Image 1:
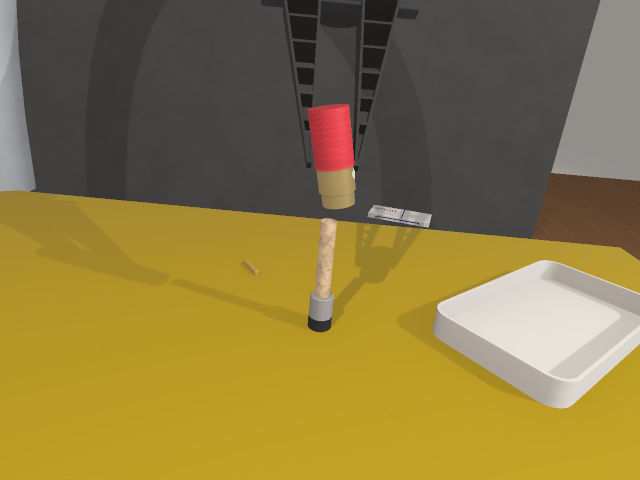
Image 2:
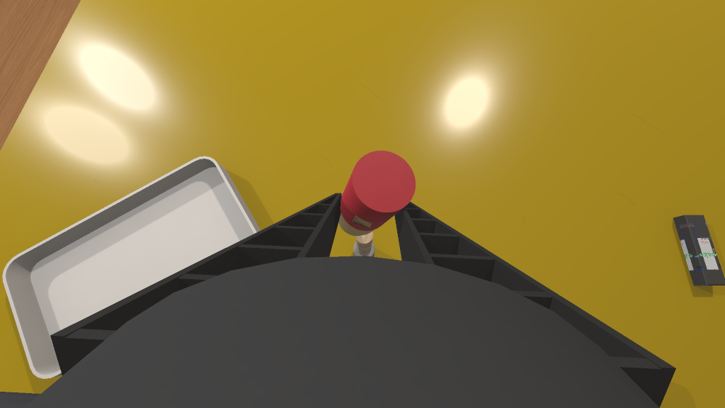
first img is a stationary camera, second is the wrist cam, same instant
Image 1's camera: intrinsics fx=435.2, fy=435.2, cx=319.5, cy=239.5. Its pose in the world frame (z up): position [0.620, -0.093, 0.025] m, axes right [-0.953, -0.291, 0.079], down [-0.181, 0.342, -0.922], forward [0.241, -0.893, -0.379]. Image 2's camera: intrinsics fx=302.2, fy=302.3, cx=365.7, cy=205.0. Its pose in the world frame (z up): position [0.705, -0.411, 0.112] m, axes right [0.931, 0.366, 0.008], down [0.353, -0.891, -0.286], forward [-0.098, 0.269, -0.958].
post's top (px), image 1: (328, 221)
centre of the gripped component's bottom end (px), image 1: (338, 204)
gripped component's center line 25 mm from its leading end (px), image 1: (334, 168)
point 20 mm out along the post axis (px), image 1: (331, 194)
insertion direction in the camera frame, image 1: [-0.08, 0.92, 0.38]
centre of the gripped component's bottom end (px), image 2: (356, 217)
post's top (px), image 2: (364, 234)
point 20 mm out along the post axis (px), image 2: (364, 228)
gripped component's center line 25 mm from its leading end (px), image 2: (364, 206)
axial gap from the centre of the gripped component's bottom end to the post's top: 15.3 mm
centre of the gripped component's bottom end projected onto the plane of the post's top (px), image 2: (356, 223)
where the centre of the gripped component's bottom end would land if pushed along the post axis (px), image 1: (336, 225)
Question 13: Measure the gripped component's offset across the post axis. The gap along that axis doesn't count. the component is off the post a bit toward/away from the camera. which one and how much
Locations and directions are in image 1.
toward, 6.6 mm
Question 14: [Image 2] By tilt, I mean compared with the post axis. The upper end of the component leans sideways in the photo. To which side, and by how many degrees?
Right, 12°
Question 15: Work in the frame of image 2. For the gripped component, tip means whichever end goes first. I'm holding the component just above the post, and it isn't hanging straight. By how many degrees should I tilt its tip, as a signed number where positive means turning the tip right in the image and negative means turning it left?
12°
